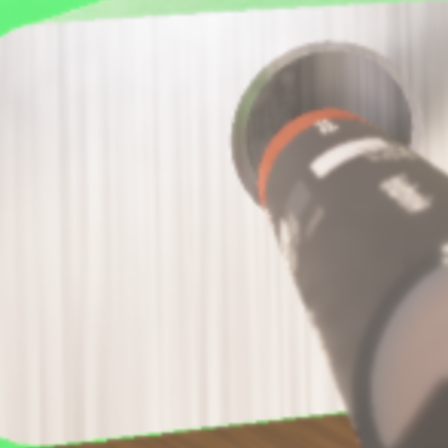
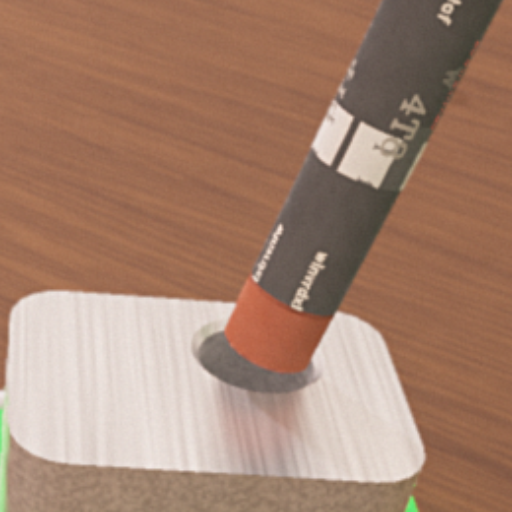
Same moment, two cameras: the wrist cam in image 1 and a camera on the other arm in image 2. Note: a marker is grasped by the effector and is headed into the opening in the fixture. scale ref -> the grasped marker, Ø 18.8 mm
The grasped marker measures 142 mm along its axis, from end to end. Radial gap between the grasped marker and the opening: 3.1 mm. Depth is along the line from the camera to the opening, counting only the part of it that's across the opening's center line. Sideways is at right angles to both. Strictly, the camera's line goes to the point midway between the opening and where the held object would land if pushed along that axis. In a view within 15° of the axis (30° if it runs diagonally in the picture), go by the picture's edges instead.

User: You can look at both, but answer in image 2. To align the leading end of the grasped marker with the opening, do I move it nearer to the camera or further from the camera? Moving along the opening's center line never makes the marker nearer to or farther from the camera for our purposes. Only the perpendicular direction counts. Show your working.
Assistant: Image 2: leading end at [264, 350], opening at [257, 353]
Image 1: leading end at [324, 174], opening at [328, 135]
Let g be the gap along the axis, d the offset away from image 2's camera, and s the offset to the right in image 2
s ≈ 1.1 mm
In image 2 it looks 0.9 mm out along the axis: 0.85 g + 0.53 d = 0.9
In image 1 it looks 4.8 mm out along the axis: 0.25 g - 0.91 d - 0.33 s = 4.8
Solving: g = 3.9 mm, d = -4.6 mm
So: Further
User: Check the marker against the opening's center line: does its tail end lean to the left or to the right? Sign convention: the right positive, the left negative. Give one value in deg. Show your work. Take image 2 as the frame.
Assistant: Leading end at [264, 350]
50 mm back along its center line: [380, 120]
If it were straight, that would be at [318, 115]
The difference has a component of 62.6 px to the right
At about 5.58 px/mm, that's 62.6 / 5.58 = 11.2 mm
Its tail end leans asin(11.2 / 50) = 13° that way, so its leading end points to the left
So: +13
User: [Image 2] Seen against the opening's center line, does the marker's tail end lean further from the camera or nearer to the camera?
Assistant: Further
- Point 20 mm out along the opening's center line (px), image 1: [306, 169]
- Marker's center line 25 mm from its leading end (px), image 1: [347, 201]
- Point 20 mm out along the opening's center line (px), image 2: [277, 269]
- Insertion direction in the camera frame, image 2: [-0.09, 0.74, 0.67]
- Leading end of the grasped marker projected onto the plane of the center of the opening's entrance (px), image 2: [260, 366]
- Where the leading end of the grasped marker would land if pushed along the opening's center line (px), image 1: [328, 167]
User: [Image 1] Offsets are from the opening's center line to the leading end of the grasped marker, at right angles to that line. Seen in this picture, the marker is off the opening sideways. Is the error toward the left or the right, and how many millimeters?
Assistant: Toward the right, 2.6 mm
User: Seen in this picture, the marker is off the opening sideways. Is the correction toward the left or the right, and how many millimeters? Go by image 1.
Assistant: Toward the left, 2.6 mm
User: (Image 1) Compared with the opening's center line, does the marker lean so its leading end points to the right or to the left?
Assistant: Left
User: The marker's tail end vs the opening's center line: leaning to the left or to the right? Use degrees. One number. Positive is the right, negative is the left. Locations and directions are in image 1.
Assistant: +9
